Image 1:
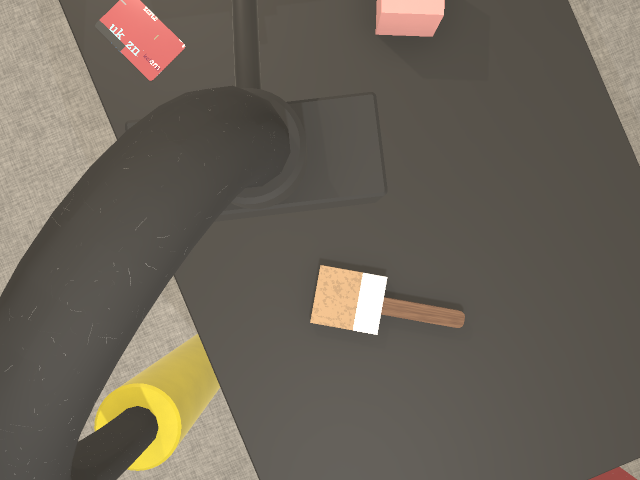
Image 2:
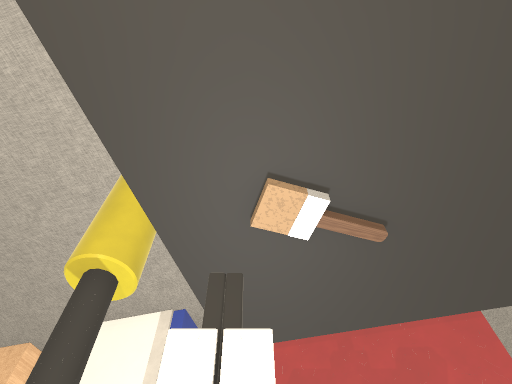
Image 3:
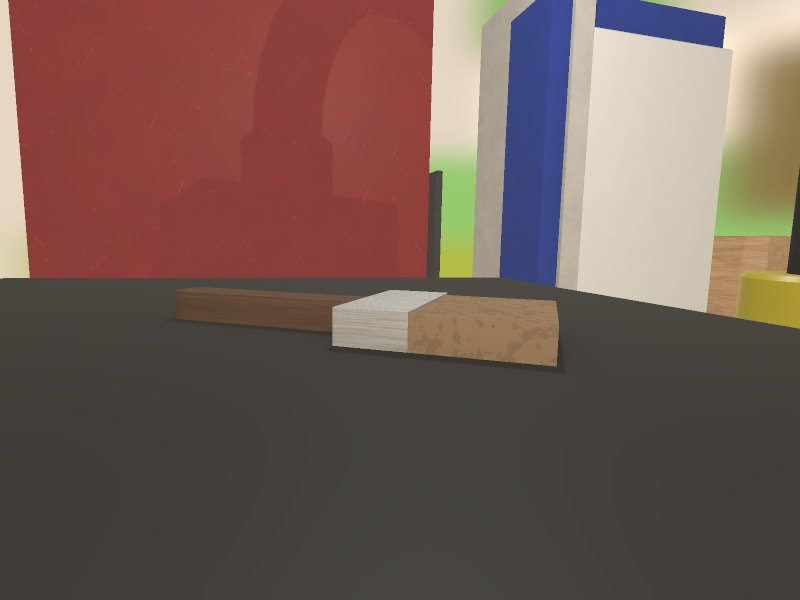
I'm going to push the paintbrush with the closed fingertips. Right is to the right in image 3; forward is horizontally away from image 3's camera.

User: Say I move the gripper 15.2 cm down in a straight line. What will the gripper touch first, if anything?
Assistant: Nothing
